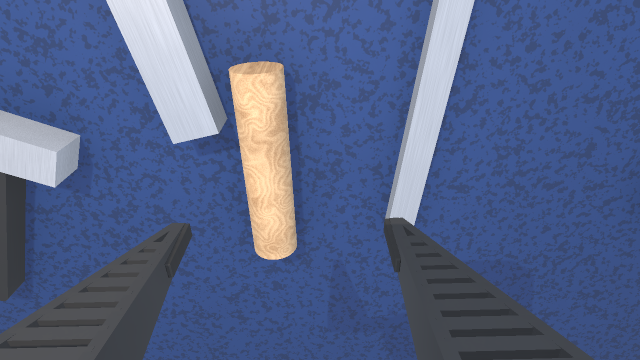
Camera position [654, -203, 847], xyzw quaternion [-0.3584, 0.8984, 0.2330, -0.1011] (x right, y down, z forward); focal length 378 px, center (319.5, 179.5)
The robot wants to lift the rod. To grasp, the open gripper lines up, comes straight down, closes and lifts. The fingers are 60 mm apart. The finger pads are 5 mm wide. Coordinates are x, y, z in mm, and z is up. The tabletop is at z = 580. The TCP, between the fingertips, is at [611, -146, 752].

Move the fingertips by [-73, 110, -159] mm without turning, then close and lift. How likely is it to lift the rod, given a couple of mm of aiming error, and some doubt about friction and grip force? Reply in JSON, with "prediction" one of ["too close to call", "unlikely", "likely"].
{"prediction": "likely"}
